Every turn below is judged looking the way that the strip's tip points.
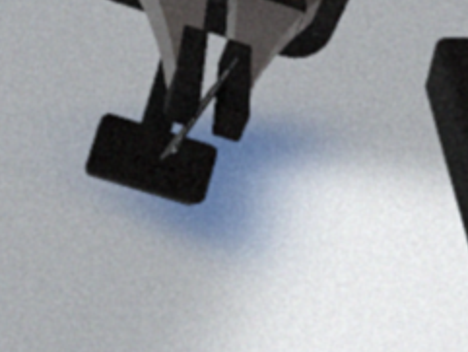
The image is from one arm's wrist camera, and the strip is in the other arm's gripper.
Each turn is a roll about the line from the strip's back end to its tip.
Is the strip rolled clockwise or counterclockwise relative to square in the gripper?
Counterclockwise
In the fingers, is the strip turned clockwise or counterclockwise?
Counterclockwise
